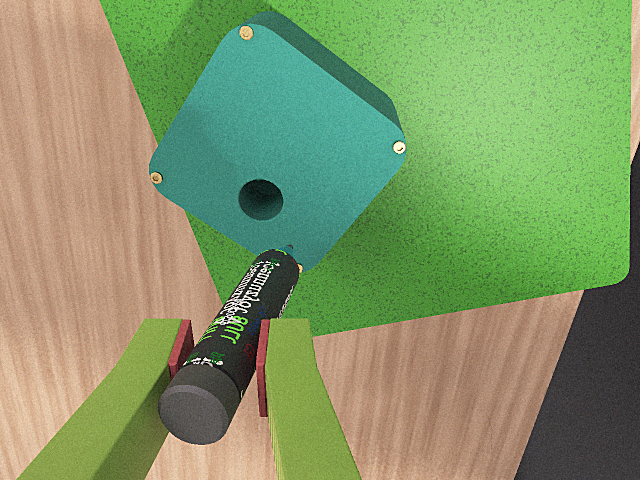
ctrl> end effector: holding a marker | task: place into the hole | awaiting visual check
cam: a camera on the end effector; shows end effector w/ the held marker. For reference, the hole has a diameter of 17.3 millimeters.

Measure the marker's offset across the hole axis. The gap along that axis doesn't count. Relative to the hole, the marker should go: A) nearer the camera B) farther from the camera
A

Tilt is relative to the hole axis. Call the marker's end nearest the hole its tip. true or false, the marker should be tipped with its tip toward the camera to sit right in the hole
true

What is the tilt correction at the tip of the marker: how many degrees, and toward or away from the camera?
2.8° toward the camera

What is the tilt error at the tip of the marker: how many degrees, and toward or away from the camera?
2.8° away from the camera

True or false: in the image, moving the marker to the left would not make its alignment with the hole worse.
True

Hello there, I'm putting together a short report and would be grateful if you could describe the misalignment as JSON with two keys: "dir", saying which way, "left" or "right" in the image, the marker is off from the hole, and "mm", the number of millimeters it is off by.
{"dir": "right", "mm": 15.3}

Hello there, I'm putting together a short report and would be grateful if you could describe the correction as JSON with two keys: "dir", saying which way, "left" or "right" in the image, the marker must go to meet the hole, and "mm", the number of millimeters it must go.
{"dir": "left", "mm": 15.3}

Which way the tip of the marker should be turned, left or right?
It should be turned to the left.

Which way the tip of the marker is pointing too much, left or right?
It points too much to the right.
